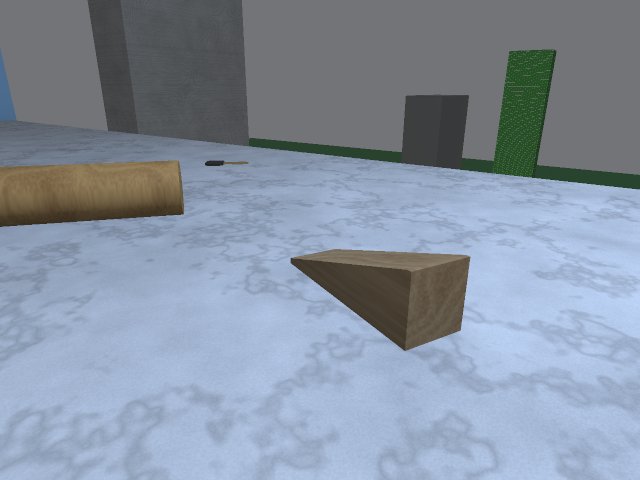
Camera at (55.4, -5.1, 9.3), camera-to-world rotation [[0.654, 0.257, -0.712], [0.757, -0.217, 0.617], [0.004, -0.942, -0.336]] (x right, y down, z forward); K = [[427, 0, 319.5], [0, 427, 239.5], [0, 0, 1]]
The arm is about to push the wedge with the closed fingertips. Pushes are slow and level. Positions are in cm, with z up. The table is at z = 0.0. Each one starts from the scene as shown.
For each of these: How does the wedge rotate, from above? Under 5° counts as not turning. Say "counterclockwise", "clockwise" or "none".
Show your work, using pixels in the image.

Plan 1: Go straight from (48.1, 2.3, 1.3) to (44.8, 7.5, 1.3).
Center of mass: (380, 281)
Path: (346, 377) to (381, 288)
Looking along the push, its line passes 0.2 cm right of the center of mass.
The fingertip meets that side 43° from head-on, so it slides along it, and the force ends up right of the center of mass.
That turns it counterclockwise.
Answer: counterclockwise

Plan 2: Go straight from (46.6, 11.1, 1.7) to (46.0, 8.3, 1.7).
Center of mass: (380, 281)
Path: (465, 271) to (416, 285)
Looking along the push, its line passes 2.0 cm left of the center of mass.
Pushing on the left turns it clockwise.
Answer: clockwise

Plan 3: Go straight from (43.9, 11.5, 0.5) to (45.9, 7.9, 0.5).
Center of mass: (380, 281)
Path: (420, 273) to (406, 311)
Looking along the push, its line passes 1.4 cm left of the center of mass.
Pushing on the left turns it clockwise.
Answer: clockwise

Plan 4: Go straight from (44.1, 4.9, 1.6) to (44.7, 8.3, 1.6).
Center of mass: (380, 281)
Path: (322, 294) to (392, 276)
Looking along the push, its line passes 0.8 cm right of the center of mass.
Pushing on the right turns it counterclockwise.
Answer: counterclockwise

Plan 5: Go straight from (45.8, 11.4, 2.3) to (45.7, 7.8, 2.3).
Center of mass: (380, 281)
Path: (456, 251) to (403, 271)
Looking along the push, its line passes 1.7 cm left of the center of mass.
Pushing on the left turns it clockwise.
Answer: clockwise

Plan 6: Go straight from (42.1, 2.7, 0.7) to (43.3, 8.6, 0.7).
Center of mass: (380, 281)
Path: (248, 314) to (371, 283)
Looking along the push, its line passes 0.7 cm left of the center of mass.
Pushing on the left turns it clockwise.
Answer: clockwise

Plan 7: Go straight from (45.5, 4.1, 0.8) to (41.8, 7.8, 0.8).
Center of mass: (380, 281)
Path: (332, 334) to (336, 275)
Looking along the push, its line passes 2.0 cm left of the center of mass.
Pushing on the left turns it clockwise.
Answer: clockwise
